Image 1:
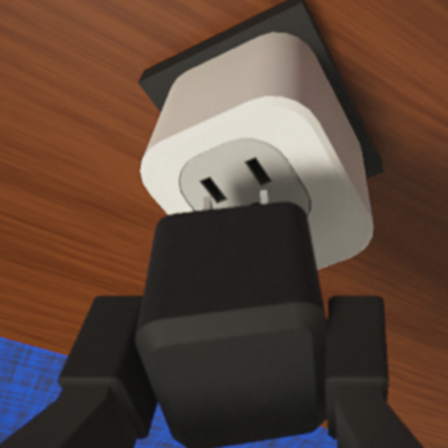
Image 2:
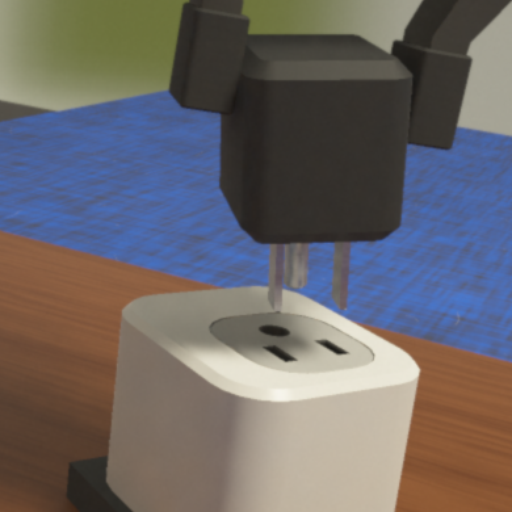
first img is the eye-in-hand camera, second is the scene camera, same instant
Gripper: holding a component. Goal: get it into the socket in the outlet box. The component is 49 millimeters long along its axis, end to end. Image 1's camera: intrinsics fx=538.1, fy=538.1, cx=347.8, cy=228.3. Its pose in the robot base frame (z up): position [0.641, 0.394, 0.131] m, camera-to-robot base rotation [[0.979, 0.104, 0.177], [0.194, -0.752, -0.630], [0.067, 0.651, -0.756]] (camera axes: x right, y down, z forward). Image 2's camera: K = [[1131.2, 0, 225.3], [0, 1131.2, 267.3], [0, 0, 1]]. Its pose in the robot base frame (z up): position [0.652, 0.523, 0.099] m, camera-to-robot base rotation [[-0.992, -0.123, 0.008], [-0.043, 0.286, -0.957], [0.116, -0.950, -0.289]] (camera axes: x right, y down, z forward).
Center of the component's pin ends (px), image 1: (240, 220)
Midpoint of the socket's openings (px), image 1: (246, 195)
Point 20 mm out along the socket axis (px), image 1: (239, 249)
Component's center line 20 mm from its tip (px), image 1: (241, 277)
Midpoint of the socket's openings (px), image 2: (291, 341)
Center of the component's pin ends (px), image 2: (301, 296)
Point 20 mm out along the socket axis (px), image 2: (304, 245)
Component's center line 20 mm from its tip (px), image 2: (305, 198)
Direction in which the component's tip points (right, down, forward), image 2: [-0.02, 0.94, 0.34]
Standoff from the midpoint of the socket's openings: 9.5 mm
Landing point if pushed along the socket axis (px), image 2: (294, 340)
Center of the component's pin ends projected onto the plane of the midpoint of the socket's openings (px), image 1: (243, 196)
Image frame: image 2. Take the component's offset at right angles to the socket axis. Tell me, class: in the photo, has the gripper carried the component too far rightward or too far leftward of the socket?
It has carried it too far rightward.
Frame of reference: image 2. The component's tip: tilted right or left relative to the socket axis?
Right
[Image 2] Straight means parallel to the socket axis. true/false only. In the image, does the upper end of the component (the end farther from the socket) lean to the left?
true
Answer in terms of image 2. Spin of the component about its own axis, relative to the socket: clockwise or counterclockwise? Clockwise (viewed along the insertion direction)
Clockwise
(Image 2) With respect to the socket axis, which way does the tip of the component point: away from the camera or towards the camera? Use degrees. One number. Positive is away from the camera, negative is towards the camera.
4
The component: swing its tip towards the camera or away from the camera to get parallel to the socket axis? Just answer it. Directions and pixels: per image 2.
Towards
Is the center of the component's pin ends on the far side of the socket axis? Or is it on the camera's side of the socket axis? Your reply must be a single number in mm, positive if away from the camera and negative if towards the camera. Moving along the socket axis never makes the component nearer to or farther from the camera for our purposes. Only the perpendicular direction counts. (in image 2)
0.4
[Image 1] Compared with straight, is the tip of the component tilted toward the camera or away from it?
The tip is tilted 4° away from the camera.
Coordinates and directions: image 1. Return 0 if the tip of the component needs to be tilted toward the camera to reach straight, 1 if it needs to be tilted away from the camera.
0
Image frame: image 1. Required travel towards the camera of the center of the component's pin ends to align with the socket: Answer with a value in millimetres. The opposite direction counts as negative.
0.4
